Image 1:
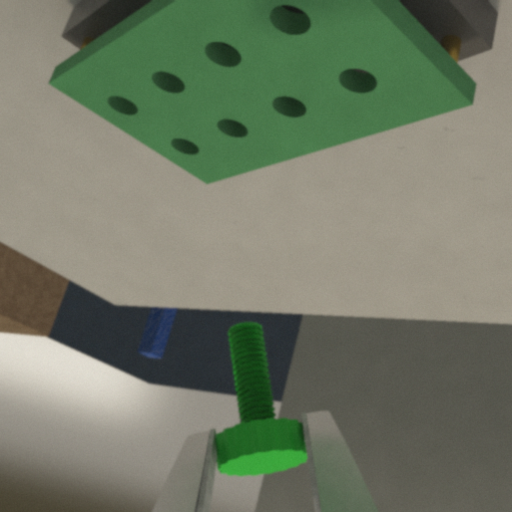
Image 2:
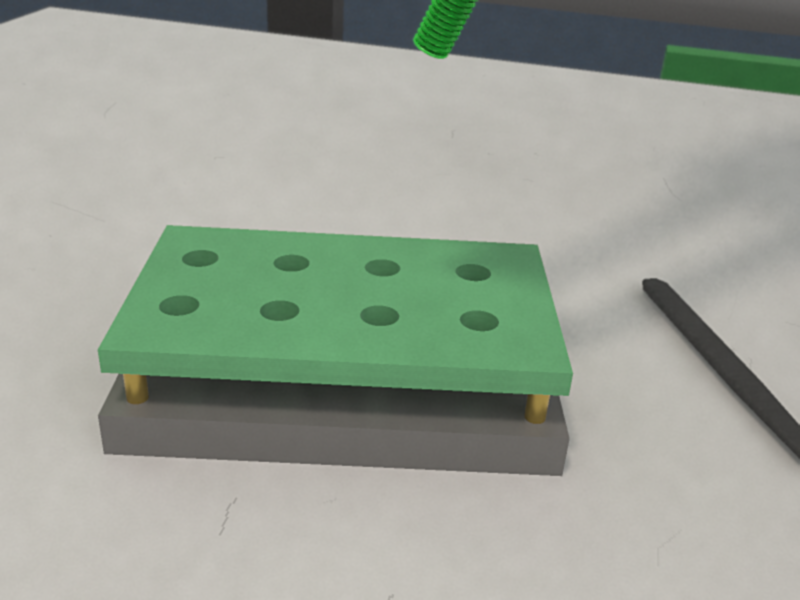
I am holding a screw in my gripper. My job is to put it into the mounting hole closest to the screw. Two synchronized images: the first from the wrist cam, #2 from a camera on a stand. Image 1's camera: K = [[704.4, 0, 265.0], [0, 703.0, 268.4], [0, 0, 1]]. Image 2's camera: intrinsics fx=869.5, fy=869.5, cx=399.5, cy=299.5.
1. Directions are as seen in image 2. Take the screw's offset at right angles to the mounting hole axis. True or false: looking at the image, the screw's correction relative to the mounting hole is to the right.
False
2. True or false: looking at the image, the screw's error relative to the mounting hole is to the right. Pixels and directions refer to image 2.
True
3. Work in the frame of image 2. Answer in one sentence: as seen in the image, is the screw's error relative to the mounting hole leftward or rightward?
Its error is rightward.
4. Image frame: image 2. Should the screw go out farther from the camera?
No
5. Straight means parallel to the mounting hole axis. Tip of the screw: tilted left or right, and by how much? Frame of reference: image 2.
Left by 22.0°
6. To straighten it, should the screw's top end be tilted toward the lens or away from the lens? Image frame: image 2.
Away from the lens, 10.2 degrees.
